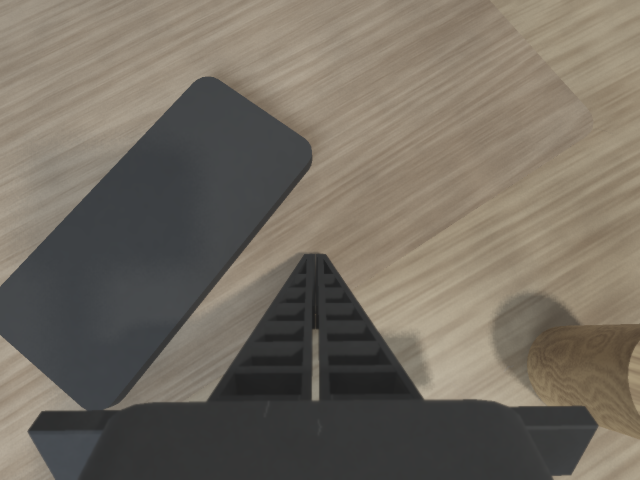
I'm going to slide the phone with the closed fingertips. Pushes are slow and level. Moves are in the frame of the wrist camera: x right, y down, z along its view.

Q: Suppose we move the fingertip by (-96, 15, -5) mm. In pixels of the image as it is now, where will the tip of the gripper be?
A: (82, 300)

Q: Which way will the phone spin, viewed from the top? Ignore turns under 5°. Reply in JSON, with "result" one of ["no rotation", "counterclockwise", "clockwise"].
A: {"result": "clockwise"}
